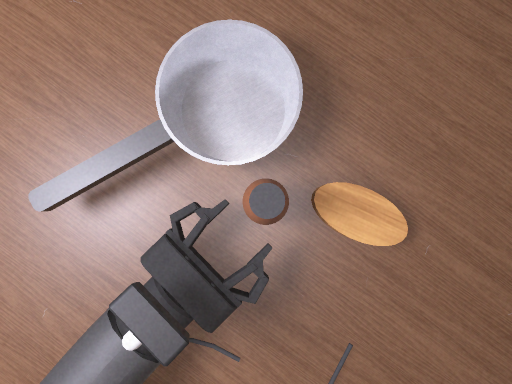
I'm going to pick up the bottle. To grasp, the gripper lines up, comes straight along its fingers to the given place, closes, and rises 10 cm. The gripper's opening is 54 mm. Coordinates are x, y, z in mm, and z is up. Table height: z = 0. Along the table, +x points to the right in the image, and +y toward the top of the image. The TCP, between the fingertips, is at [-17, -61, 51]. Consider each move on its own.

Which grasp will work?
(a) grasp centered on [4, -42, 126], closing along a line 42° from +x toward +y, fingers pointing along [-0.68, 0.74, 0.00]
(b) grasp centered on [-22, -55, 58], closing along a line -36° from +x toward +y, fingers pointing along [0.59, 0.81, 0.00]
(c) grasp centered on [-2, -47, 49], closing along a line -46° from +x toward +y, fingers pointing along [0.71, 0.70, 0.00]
(c)
